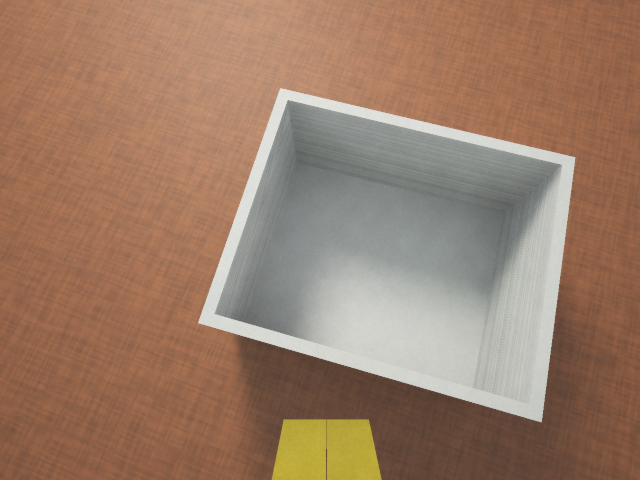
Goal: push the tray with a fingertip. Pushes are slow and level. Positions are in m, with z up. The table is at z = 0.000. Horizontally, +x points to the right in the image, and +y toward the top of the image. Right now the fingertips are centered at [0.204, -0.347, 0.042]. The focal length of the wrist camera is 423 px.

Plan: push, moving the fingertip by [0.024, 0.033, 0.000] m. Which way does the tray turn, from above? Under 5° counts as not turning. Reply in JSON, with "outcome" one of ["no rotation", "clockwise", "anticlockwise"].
{"outcome": "anticlockwise"}
